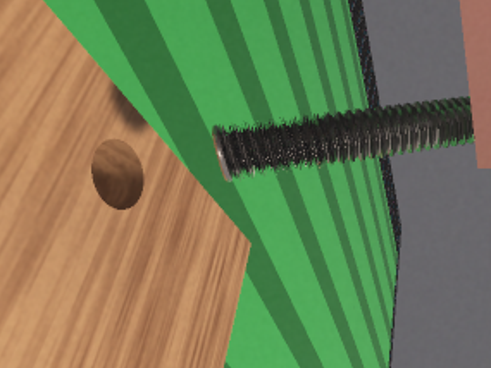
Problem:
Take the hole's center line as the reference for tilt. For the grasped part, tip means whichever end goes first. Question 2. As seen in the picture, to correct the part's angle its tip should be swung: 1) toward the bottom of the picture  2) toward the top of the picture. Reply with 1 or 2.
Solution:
2

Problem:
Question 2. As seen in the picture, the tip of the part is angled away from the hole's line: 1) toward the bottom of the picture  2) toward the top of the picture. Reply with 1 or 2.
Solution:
1

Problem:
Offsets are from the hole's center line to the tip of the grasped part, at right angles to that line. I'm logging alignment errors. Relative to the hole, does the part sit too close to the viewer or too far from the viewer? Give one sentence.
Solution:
It sits too far from the viewer.

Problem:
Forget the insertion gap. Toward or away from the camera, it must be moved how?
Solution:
Toward the camera

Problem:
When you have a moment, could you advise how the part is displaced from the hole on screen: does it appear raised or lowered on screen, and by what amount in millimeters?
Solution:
Raised, 2.1 mm

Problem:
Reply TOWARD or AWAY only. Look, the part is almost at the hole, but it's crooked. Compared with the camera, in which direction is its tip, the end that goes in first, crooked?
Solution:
TOWARD

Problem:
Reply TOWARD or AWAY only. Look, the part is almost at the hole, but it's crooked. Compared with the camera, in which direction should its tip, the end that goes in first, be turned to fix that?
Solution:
AWAY
